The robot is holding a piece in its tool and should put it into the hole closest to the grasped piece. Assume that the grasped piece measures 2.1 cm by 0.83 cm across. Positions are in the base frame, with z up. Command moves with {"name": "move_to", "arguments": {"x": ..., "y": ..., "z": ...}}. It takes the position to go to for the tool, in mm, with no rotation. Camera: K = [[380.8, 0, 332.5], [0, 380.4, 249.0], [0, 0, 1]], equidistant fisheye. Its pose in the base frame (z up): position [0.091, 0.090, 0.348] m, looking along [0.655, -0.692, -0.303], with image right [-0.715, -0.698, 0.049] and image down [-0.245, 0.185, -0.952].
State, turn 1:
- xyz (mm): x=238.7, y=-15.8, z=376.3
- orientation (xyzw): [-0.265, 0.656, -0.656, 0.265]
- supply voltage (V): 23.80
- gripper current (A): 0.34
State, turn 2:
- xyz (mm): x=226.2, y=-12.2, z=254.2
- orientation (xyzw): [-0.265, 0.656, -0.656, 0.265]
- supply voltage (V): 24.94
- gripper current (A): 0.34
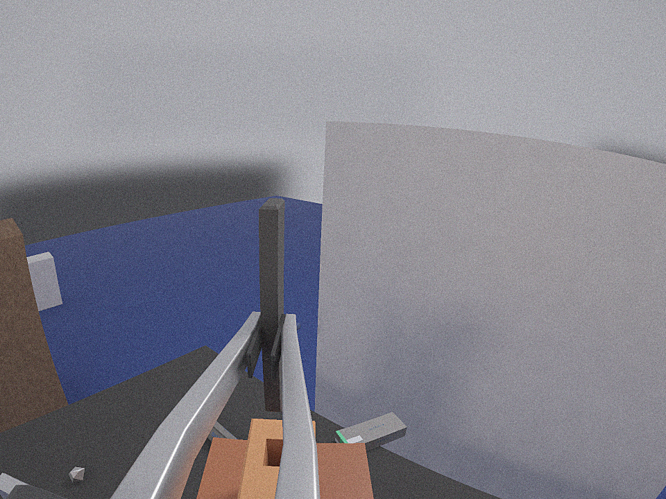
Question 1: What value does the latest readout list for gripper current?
0.34 A
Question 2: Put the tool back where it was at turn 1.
{"name": "move_to", "arguments": {"x": 238.7, "y": -15.8, "z": 376.3}}
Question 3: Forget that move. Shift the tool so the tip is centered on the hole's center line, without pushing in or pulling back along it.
{"name": "move_to", "arguments": {"x": 227.7, "y": -9.7, "z": 254.2}}
